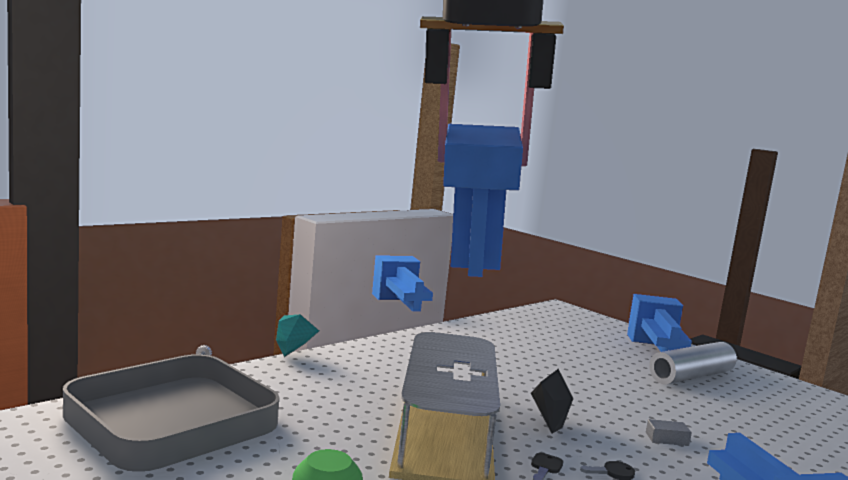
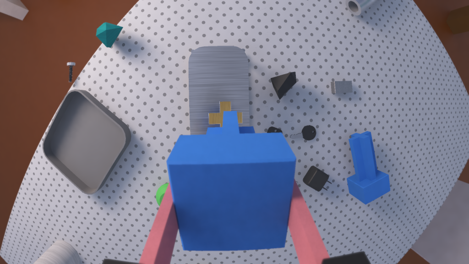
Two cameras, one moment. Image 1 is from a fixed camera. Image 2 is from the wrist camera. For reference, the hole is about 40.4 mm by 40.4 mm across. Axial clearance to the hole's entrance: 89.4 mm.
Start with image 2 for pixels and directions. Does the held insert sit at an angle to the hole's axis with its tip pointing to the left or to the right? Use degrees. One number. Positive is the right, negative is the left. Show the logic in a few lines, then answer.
Tip at x=230, y=132
50 mm back along its center line: x=231, y=159
If it were straight, that would be at x=235, y=142
The difference has a component of 3.9 px to the left
At about 1.54 px/mm, that's 3.9 / 1.54 = 2.5 mm
Its rear end leans asin(2.5 / 50) = 3° that way, so its tip points to the right
Final answer: +3
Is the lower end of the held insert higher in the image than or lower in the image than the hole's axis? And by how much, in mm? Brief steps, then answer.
Tip at x=230, y=132, hole at x=225, y=118
Gap along the axis ≈ 89.4 mm
Pushed straight in, it lands at x=226, y=123
Its miss has a component of 5.3 px toward the bottom of the picture
Scale that way ≈ 0.82 px/mm
Offset = 5.3 / 0.82 = 6.5 mm
Final answer: 6.5 mm lower
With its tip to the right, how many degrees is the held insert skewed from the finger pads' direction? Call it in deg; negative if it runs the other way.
0
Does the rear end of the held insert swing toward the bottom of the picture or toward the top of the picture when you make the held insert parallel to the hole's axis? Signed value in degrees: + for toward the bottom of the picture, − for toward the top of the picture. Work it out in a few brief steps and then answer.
Tip at x=230, y=132
50 mm back along its center line: x=231, y=159
If it were straight, that would be at x=235, y=142
The difference has a component of 16.9 px toward the bottom of the picture
At about 1.51 px/mm, that's 16.9 / 1.51 = 11.2 mm
Its rear end leans asin(11.2 / 50) = 13° that way, so its tip points toward the top of the picture
Final answer: -13
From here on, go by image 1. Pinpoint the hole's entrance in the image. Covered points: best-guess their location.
x=461, y=370
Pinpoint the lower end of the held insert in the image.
x=475, y=265
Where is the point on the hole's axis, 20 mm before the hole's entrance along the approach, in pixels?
x=464, y=347
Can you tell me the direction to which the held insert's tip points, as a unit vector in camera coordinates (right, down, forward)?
[-0.03, 0.91, 0.41]
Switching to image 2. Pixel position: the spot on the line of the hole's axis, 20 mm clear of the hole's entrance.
x=226, y=119
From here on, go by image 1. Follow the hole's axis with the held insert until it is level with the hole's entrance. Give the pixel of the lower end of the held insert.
x=462, y=373
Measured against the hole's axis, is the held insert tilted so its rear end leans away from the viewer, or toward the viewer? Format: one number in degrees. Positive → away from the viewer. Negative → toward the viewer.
-13
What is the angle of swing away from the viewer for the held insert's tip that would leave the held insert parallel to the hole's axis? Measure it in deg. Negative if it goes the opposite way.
-13
